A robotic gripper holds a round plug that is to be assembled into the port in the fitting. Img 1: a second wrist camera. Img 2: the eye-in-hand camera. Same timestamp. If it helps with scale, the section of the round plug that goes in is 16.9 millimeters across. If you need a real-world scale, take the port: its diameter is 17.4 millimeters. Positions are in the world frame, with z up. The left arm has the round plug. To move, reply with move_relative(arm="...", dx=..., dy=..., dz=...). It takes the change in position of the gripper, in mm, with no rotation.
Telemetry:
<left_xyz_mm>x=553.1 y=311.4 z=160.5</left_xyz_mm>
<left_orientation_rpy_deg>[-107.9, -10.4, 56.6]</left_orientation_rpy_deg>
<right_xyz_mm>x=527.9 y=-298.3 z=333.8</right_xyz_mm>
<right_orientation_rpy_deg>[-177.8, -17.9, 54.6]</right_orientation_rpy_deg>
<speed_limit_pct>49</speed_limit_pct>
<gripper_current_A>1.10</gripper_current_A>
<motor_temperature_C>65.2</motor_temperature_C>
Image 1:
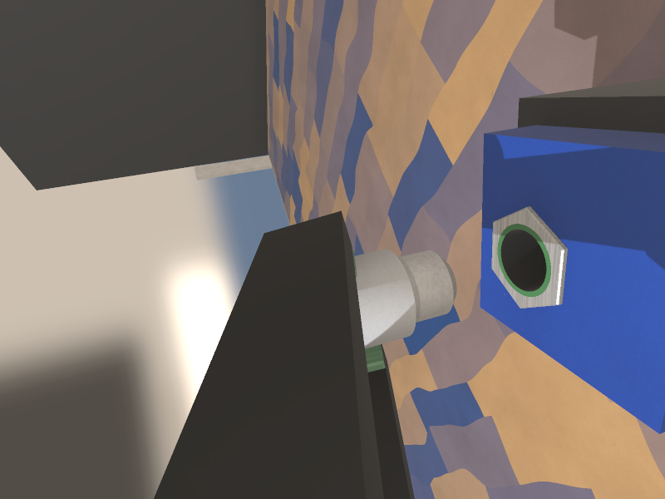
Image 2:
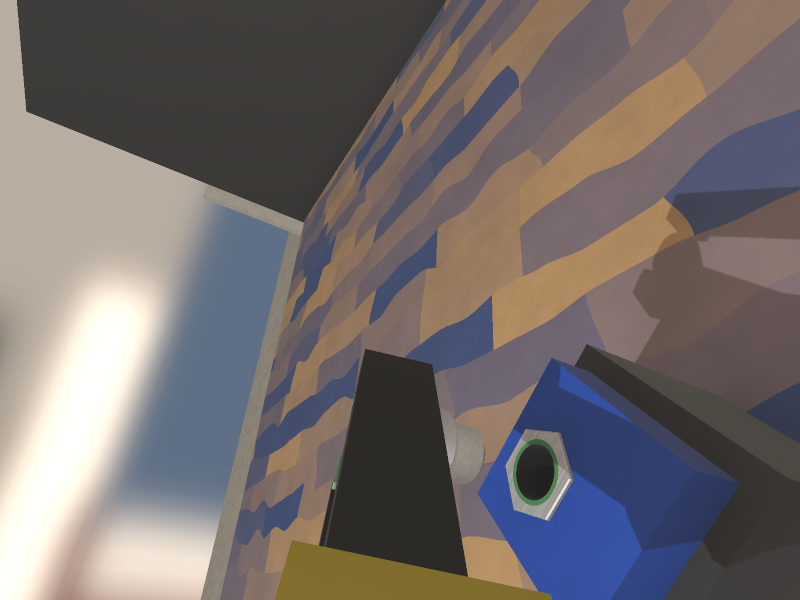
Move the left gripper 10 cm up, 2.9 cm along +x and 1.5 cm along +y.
move_relative(arm="left", dx=29.0, dy=15.0, dz=100.0)
